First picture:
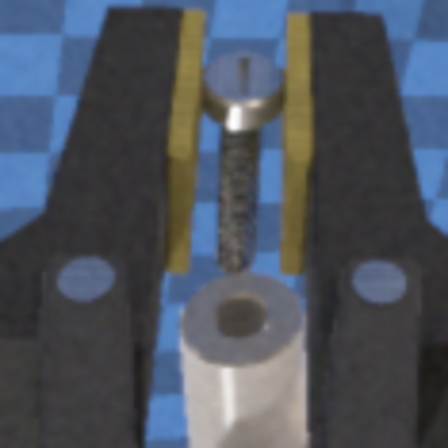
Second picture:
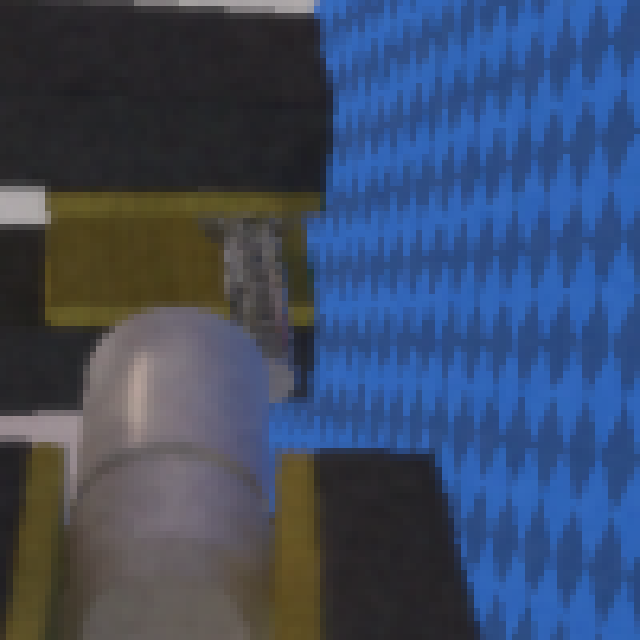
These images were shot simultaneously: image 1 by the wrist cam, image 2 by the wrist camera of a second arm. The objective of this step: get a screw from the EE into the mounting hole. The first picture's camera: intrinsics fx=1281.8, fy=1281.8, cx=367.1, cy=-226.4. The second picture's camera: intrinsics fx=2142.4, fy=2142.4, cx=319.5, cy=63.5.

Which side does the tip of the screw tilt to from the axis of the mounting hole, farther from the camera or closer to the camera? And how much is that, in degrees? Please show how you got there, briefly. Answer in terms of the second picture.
Tip at [267, 381]
20 mm back along its center line: [251, 235]
If it were straight, that would be at [266, 252]
The difference has a component of 17.6 px closer to the camera
At about 9.79 px/mm, that's 17.6 / 9.79 = 1.8 mm
Its rear end leans asin(1.8 / 20) = 5° that way, so its tip points farther from the camera
Final answer: Farther, 5 deg

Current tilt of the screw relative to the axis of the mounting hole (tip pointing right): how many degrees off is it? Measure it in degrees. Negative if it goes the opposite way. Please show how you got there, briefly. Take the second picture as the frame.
Tip at [267, 381]
20 mm back along its center line: [251, 235]
If it were straight, that would be at [266, 252]
The difference has a component of 15.1 px left
At about 11.34 px/mm, that's 15.1 / 11.34 = 1.3 mm
Its rear end leans asin(1.3 / 20) = 4° that way, so its tip points right
Final answer: 4

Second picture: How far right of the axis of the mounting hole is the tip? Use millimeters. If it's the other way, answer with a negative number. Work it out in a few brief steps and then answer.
Tip at [267, 381], mounting hole at [178, 381]
Gap along the axis ≈ 1.7 mm
Pushed straight in, it lands at [267, 394]
Its miss has a component of 89.9 px right
Scale that way ≈ 12.65 px/mm
Offset = 89.9 / 12.65 = 7.1 mm
Final answer: 7.1

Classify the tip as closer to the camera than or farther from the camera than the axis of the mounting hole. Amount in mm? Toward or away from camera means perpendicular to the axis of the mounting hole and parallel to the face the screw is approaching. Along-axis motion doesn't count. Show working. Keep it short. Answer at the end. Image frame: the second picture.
The second picture: tip at [267, 381], mounting hole at [178, 381]
The first picture: tip at [235, 259], mounting hole at [241, 315]
Let g be the gap along the axis, d the offset away from the second picture's camera, and s the offset to the right in the second picture
s ≈ 7.1 mm
In the second picture it looks 0.3 mm out along the axis: 0.56 g - 0.83 d + 0.03 s = 0.3
In the first picture it looks 6.2 mm out along the axis: 0.72 g + 0.08 d + 0.69 s = 6.2
Solving: g = 1.7 mm, d = 1.0 mm
Final answer: Farther, 1.0 mm
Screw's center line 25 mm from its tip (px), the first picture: [242, 94]
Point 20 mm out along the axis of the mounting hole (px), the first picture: [232, 174]
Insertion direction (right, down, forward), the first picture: [0.01, 0.93, 0.37]
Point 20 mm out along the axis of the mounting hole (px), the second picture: [185, 251]
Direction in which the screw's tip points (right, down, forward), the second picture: [0.09, 0.51, -0.85]
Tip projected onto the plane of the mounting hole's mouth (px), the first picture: [236, 271]
